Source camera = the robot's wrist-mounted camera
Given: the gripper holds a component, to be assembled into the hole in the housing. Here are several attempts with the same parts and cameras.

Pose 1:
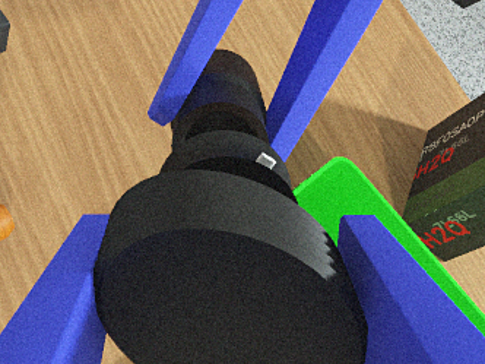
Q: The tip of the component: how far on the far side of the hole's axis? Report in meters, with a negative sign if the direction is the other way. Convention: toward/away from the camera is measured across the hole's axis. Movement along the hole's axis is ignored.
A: -0.0001
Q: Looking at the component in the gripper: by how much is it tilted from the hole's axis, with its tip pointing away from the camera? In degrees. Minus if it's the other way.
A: 0
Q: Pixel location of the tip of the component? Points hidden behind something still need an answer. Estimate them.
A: (221, 158)
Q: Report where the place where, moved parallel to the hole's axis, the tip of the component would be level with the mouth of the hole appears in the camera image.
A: (220, 148)
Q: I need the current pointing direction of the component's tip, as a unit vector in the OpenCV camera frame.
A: [0.04, -0.37, 0.93]

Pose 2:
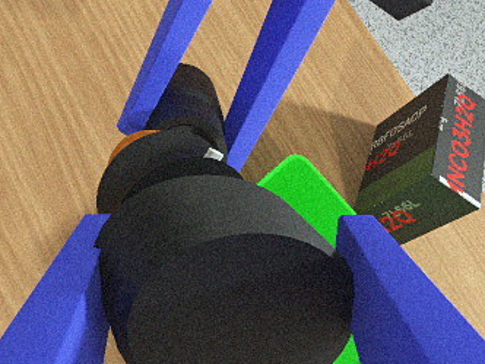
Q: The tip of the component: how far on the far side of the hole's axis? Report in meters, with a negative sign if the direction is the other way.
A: -0.0100
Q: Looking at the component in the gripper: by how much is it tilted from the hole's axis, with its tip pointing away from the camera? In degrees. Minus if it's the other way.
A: -1
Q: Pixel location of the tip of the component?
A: (140, 158)
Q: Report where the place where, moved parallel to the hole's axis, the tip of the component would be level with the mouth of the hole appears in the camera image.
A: (142, 124)
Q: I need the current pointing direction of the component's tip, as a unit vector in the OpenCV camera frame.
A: [-0.34, -0.37, 0.86]

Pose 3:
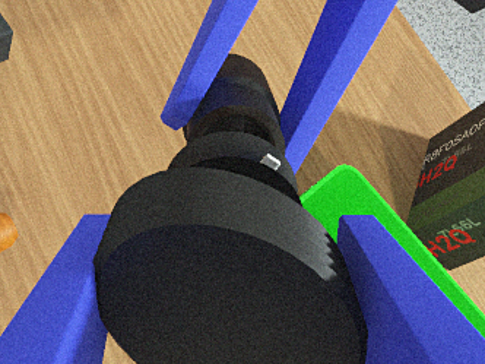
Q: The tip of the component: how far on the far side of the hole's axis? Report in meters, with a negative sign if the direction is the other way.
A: +0.0002
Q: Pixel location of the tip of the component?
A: (229, 160)
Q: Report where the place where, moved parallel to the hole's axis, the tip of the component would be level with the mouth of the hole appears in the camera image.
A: (228, 153)
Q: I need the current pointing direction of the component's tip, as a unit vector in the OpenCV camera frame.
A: [0.08, -0.35, 0.93]

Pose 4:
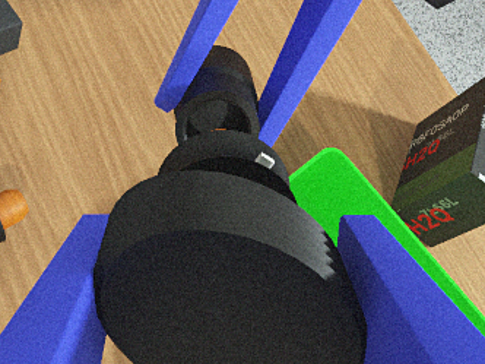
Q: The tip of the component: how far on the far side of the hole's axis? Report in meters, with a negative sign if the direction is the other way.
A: -0.0046
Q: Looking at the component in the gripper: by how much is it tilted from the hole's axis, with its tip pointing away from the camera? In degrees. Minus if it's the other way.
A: 0
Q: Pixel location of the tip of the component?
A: (219, 157)
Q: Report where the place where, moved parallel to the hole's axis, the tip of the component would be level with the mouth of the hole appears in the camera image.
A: (217, 116)
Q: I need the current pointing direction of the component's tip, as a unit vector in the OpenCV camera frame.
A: [0.03, -0.37, 0.93]

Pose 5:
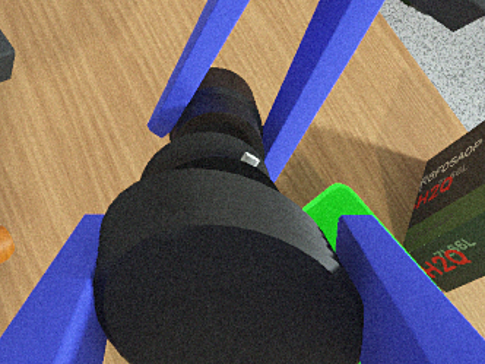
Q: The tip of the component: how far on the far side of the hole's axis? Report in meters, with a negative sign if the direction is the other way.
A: -0.0025
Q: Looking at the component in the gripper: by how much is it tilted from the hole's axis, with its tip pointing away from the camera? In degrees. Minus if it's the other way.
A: -3
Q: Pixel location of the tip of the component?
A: (197, 161)
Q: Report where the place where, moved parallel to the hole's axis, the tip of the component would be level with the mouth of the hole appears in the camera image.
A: (197, 148)
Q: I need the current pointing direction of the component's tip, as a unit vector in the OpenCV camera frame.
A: [-0.07, -0.34, 0.94]
